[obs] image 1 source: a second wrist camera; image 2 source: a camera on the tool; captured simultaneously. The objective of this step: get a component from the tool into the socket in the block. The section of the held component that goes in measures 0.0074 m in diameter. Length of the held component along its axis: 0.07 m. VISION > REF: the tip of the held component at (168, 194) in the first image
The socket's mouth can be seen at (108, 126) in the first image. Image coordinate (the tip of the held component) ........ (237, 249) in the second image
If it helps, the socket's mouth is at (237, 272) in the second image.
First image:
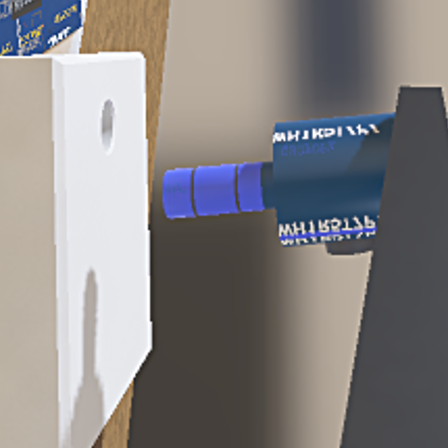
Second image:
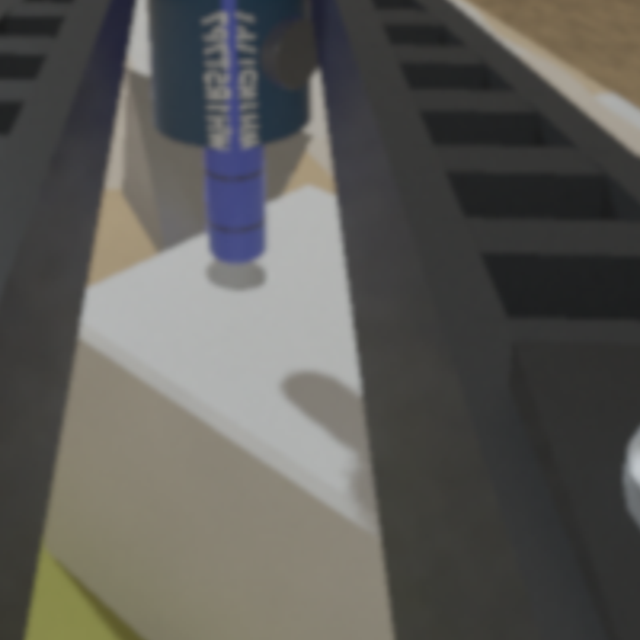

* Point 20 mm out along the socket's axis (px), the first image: (232, 122)
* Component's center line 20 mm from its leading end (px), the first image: (298, 182)
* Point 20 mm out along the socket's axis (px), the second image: (241, 135)
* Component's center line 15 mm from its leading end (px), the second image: (233, 133)
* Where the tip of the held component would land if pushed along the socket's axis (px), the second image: (235, 332)
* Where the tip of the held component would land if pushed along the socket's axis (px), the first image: (91, 197)

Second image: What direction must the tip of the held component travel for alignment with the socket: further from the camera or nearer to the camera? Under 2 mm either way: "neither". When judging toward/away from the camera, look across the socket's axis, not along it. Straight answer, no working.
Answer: Further

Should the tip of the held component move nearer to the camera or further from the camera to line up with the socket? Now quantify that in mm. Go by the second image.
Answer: Further, 14 mm

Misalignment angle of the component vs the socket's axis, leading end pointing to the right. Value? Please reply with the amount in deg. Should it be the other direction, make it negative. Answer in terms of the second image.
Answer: 4

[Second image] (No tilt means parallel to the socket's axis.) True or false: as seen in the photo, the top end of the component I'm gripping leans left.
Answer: True

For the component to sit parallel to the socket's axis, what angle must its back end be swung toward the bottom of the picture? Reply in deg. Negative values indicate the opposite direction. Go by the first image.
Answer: 3

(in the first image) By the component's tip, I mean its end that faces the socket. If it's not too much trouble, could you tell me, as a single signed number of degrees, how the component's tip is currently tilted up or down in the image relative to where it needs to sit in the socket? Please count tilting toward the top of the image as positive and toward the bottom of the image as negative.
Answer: -3°
